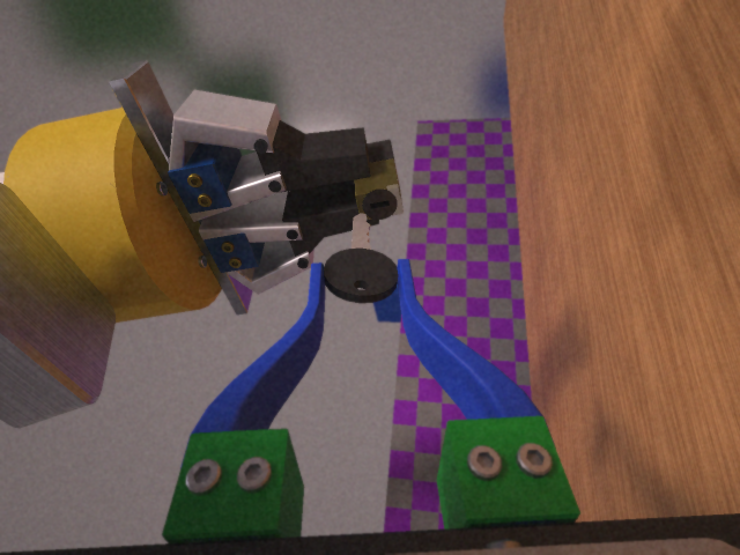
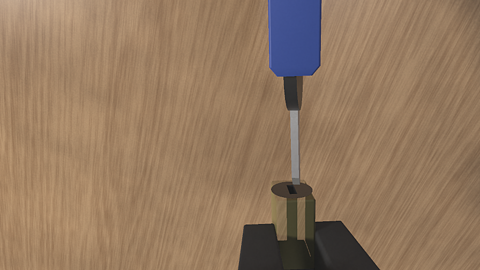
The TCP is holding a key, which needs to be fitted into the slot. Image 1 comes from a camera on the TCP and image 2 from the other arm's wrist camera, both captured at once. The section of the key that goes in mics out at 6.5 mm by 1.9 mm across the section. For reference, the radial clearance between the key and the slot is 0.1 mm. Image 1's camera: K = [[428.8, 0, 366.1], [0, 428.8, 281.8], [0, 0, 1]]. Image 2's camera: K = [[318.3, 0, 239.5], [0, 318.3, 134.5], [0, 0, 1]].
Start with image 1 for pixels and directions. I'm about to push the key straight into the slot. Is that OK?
No. Swing the key's back end 3° right, pivoting on its tip. Twist it 15° counterclockwise, as seen from its back end. Move the key 6.3 mm right and 1.0 mm toward the camera. Then push it straight in.

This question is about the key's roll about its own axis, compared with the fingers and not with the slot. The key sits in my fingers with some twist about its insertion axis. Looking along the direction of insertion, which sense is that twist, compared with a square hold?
Clockwise

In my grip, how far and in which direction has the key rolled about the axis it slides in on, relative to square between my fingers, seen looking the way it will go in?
6° clockwise
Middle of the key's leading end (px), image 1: (362, 215)
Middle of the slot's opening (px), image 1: (379, 204)
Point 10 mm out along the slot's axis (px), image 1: (381, 220)
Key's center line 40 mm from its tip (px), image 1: (360, 292)
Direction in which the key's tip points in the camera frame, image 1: [0.01, -0.65, 0.76]
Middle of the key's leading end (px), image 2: (296, 183)
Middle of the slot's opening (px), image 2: (291, 189)
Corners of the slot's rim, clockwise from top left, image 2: (286, 185), (293, 184), (297, 193), (289, 194)
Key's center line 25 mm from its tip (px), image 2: (294, 94)
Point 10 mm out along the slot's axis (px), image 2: (291, 158)
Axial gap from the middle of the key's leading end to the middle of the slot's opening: 4.7 mm
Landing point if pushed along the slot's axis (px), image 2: (296, 198)
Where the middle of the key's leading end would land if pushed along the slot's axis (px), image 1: (362, 208)

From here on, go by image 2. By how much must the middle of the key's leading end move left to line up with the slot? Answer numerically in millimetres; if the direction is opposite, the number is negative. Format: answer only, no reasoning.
1.4
